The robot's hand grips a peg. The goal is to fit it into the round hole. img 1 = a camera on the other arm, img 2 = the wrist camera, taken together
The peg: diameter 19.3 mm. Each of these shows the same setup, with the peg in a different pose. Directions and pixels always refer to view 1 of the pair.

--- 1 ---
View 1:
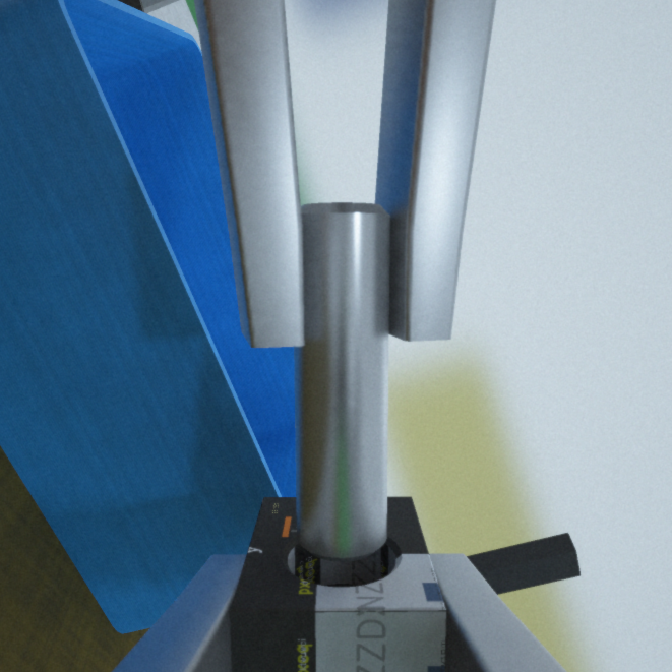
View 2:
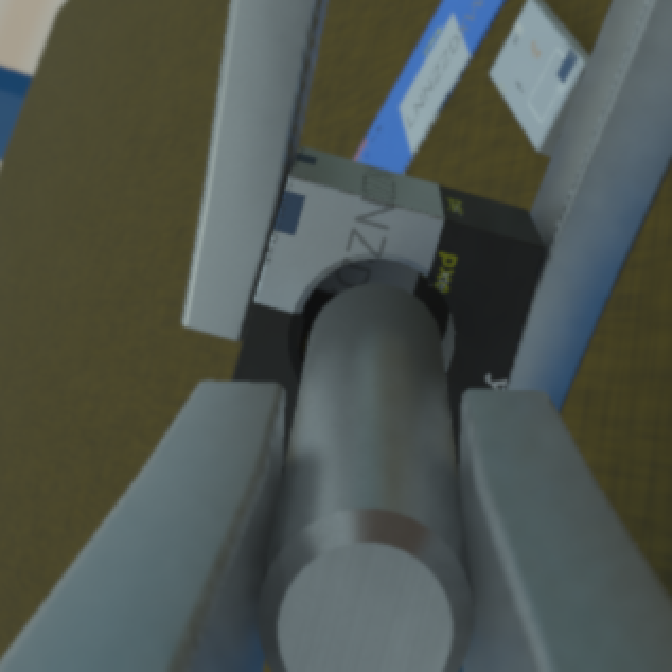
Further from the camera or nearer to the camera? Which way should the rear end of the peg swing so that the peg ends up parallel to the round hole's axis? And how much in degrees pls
0 degrees

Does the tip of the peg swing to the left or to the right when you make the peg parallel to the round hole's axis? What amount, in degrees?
0 degrees

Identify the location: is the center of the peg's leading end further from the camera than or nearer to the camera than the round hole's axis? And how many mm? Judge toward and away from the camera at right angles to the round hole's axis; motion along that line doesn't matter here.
0.0 mm
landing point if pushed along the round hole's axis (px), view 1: (341, 553)

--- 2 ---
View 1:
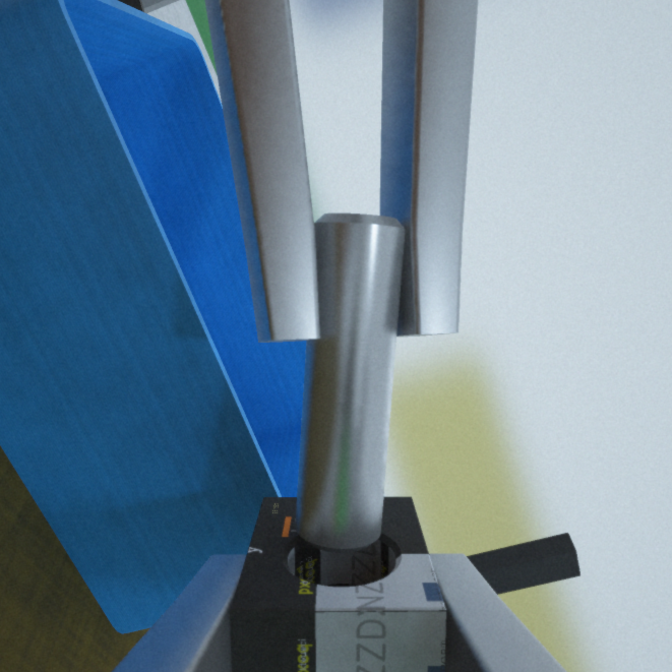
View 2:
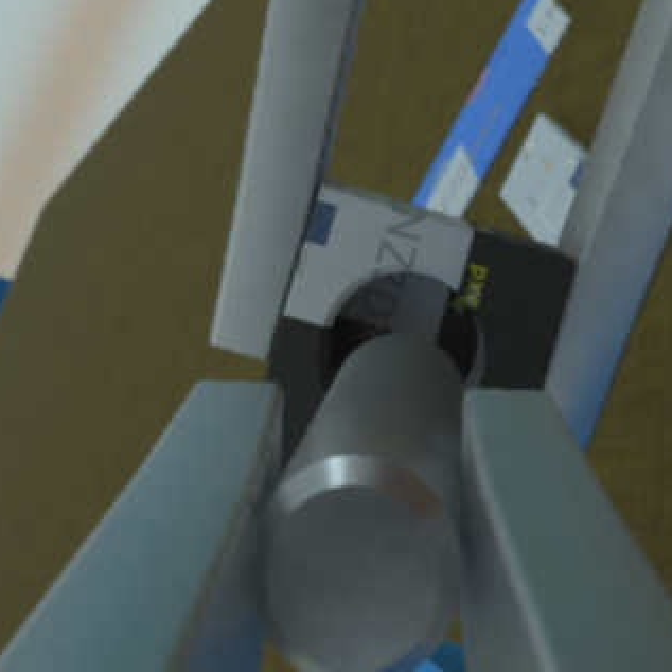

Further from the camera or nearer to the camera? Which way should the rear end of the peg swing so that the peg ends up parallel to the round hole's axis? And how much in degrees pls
1 degree nearer

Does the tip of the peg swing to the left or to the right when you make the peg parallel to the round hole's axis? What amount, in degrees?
4 degrees right

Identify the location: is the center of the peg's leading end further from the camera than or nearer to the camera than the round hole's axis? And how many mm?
6.1 mm further
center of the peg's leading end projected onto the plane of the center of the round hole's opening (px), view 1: (337, 539)

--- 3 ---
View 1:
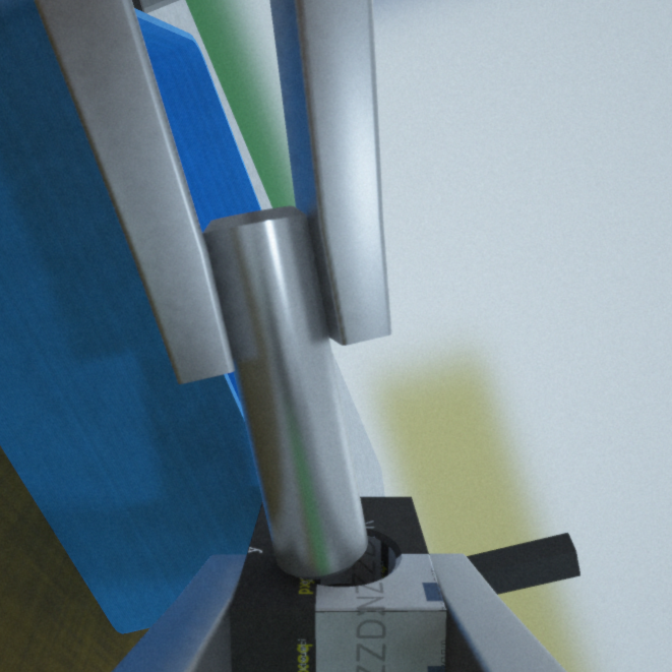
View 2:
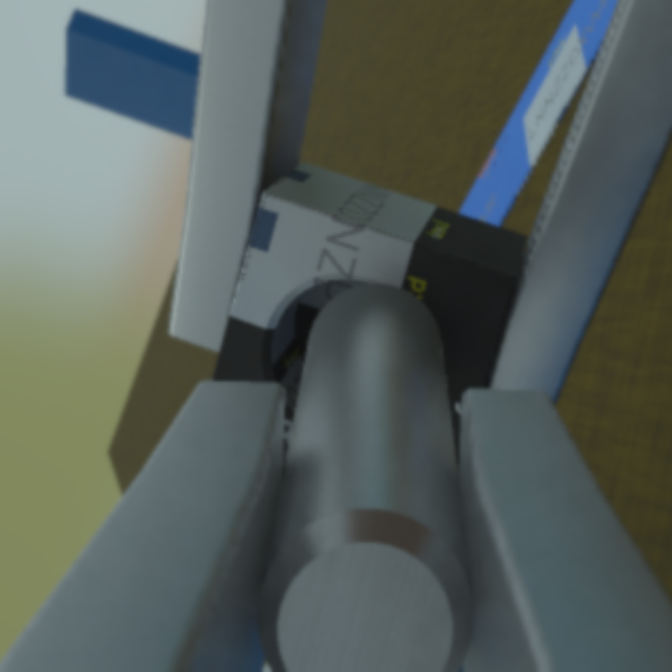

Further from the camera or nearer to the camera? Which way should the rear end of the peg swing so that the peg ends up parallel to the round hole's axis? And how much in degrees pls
3 degrees further

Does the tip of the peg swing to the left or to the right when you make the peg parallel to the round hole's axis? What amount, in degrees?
10 degrees left

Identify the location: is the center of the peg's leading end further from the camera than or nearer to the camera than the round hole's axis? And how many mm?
4.2 mm nearer
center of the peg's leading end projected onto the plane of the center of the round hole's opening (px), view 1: (323, 563)

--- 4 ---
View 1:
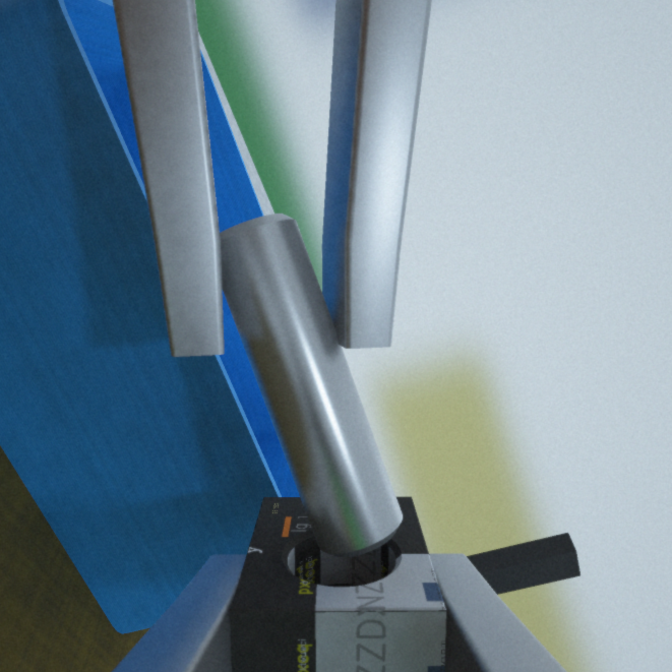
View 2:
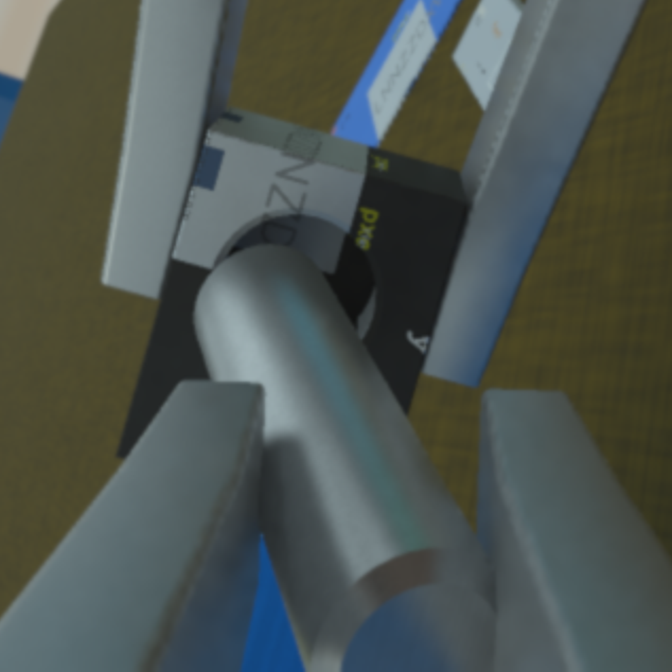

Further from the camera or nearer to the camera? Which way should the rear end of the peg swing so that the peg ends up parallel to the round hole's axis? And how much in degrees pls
4 degrees nearer

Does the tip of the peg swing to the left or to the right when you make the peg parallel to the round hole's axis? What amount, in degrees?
20 degrees left

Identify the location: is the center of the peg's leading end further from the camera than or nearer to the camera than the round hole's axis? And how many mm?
1.5 mm further
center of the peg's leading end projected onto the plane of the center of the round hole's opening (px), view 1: (363, 549)

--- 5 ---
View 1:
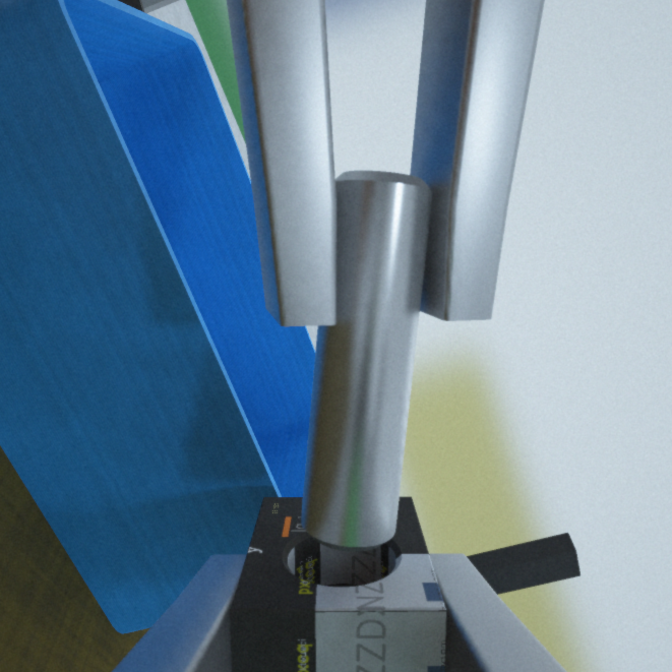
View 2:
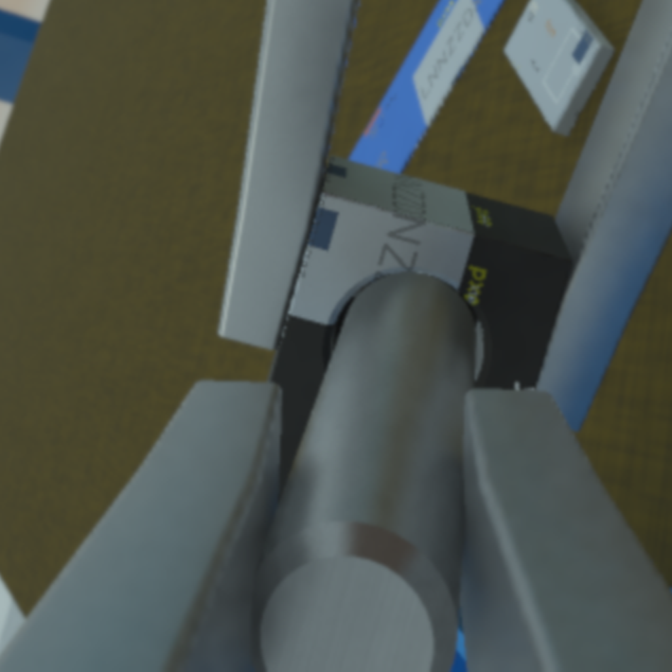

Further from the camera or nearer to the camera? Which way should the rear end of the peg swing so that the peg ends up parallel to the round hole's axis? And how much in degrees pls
1 degree nearer

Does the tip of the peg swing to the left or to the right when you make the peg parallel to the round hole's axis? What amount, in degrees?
5 degrees right

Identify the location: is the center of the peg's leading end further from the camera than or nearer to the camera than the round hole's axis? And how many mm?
5.5 mm nearer
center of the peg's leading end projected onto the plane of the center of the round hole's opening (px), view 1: (347, 566)

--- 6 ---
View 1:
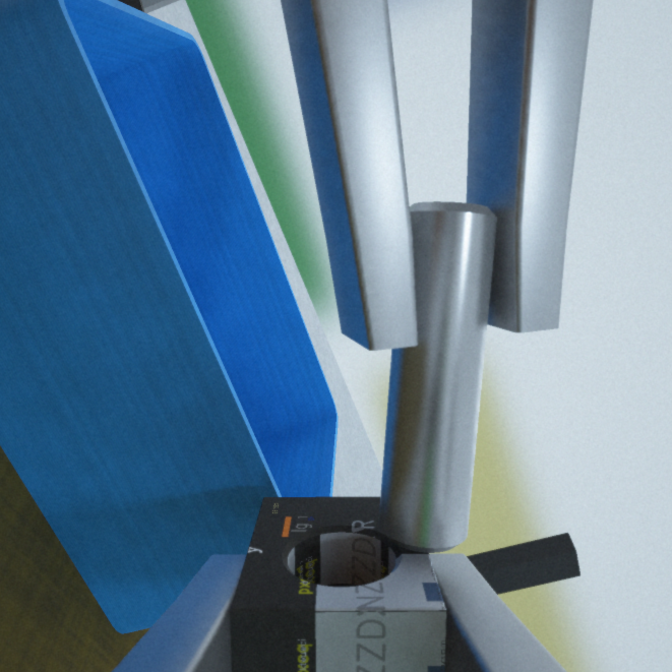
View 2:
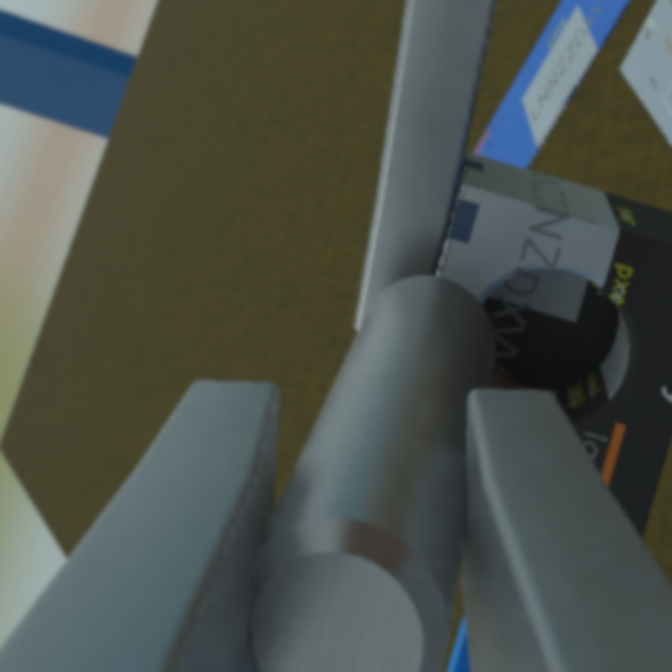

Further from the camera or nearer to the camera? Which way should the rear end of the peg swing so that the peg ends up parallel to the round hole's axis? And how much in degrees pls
2 degrees nearer

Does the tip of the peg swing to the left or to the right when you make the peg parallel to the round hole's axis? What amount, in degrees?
4 degrees right

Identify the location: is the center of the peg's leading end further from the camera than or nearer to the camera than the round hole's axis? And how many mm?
3.8 mm further
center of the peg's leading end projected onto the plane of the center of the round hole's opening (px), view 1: (421, 547)
